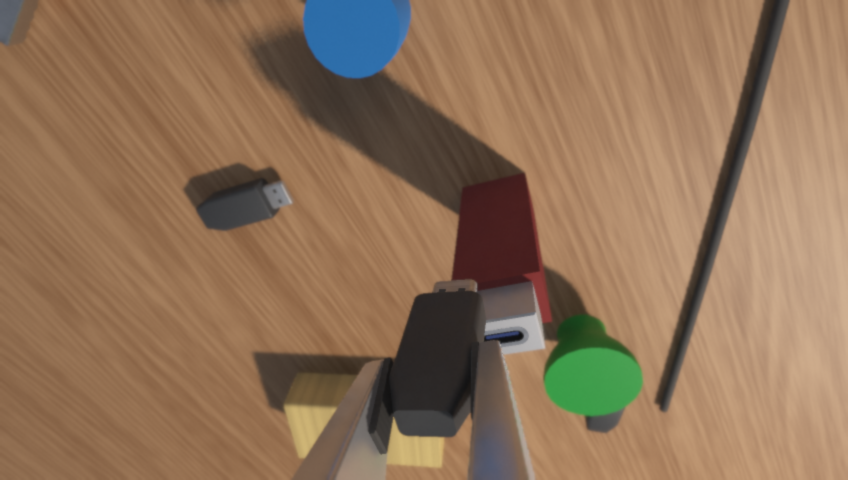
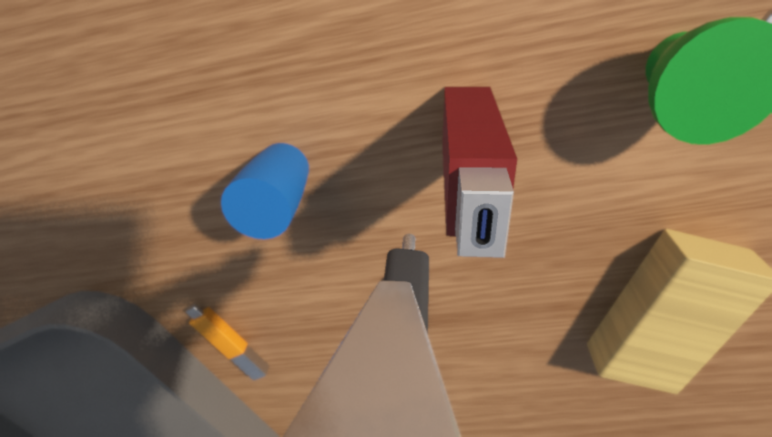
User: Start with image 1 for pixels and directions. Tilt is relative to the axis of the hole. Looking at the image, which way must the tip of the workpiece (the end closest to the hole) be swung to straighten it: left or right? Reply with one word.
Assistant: left

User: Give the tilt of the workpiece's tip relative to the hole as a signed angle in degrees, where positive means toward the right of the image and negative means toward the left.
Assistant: +4.0°

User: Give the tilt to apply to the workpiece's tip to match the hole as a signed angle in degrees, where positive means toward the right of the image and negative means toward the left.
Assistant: -4.0°

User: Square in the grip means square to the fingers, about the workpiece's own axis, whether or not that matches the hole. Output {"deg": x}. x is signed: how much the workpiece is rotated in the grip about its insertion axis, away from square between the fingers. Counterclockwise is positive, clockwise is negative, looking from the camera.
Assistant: {"deg": -5.9}

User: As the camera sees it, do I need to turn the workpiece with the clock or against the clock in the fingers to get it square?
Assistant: against

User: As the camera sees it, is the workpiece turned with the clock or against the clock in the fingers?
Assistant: with

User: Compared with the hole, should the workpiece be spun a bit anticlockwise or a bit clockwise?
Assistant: anticlockwise

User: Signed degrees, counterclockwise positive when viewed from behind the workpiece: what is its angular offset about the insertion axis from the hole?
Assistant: -5.9

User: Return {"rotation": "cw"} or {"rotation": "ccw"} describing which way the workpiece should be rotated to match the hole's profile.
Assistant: {"rotation": "ccw"}

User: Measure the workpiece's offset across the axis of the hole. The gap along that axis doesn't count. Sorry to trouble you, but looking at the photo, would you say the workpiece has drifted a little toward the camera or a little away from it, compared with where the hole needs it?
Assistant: toward

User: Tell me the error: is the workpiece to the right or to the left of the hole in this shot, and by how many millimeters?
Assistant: To the left, 9 millimeters
